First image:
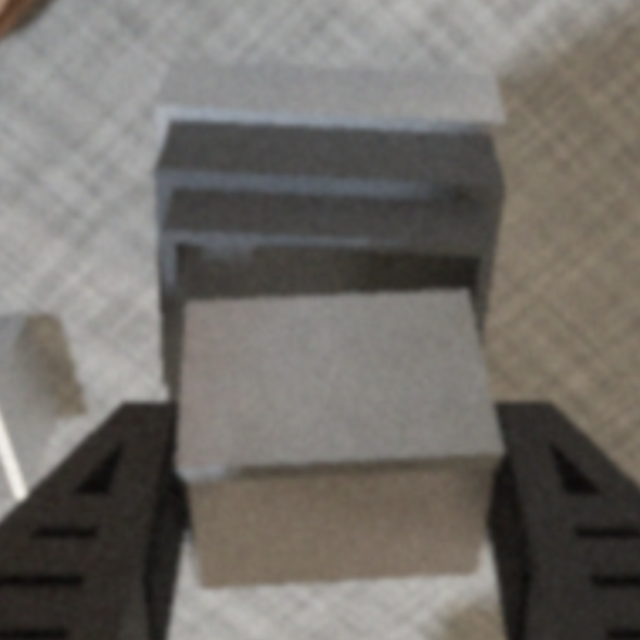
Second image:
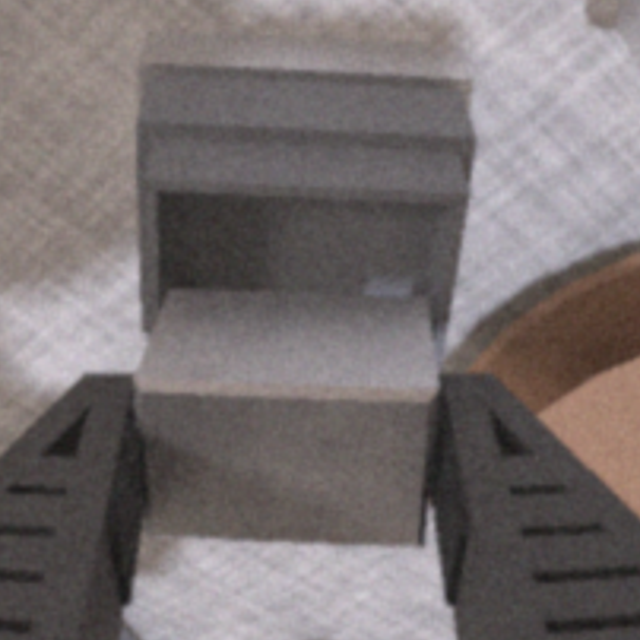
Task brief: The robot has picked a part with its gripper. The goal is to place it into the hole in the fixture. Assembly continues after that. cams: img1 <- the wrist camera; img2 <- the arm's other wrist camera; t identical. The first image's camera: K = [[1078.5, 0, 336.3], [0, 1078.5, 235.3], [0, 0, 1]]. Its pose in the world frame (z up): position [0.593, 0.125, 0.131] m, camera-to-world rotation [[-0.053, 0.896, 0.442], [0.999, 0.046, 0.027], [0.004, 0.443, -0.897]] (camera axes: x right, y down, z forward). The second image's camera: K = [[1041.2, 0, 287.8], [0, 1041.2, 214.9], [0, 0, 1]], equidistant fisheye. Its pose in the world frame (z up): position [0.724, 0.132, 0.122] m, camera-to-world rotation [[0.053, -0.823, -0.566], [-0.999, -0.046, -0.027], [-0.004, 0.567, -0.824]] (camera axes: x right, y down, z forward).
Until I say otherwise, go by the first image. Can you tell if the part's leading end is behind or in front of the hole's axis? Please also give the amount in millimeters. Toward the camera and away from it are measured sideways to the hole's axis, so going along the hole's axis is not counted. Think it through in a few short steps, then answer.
The first image: leading end at (327, 352), hole at (323, 338)
The second image: leading end at (297, 364), hole at (301, 286)
Let g be the gap along the axis, d the offset away from the first image's camera, and s the offset to the right in the first image
s ≈ 0.4 mm
In the first image it looks 1.4 mm out along the axis: 0.59 g + 0.81 d = 1.4
In the second image it looks 8.1 mm out along the axis: 0.56 g - 0.83 d - 0.03 s = 8.1
Solving: g = 8.2 mm, d = -4.2 mm
Answer: In front, 4.2 mm
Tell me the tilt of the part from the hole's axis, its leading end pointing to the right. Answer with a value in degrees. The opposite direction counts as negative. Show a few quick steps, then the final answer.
Leading end at (327, 352)
20 mm back along its center line: (341, 528)
If it were straight, that would be at (325, 499)
The difference has a component of 16.5 px to the right
At about 12.1 px/mm, that's 16.5 / 12.1 = 1.4 mm
Its tail end leans asin(1.4 / 20) = 4° that way, so its leading end points to the left
Answer: -4
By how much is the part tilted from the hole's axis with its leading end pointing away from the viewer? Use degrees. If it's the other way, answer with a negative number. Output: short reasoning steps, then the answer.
If it were straight, the part would be seen about 37° from end-on
It's seen about 47° from end-on
Its tail end leans 47 - 37 = 10° away from the viewer, so its leading end points toward the viewer
Answer: -10
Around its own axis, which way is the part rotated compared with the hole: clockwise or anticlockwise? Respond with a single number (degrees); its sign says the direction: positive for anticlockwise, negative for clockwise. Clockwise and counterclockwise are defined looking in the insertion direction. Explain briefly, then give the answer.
Across its leading end, its midline runs from (202, 358) to (450, 347)
Matched to the hole, that would run from (202, 353) to (449, 351)
So it's rolled about 3° anticlockwise
Answer: +3
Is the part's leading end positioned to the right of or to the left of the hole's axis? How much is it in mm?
Right, 0.4 mm
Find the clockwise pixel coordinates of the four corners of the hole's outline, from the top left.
(174, 242), (481, 256), (457, 425), (179, 413)
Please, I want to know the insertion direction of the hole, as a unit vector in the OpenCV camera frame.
[0.00, -0.51, 0.86]
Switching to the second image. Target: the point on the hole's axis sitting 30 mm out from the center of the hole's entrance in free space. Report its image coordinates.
(304, 483)
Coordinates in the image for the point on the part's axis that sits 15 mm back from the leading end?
(287, 440)
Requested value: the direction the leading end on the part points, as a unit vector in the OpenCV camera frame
[0.06, -0.34, 0.94]
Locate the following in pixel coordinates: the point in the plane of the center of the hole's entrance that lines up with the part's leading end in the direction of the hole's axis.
(296, 317)
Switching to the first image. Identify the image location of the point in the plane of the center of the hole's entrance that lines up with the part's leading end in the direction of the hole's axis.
(327, 305)
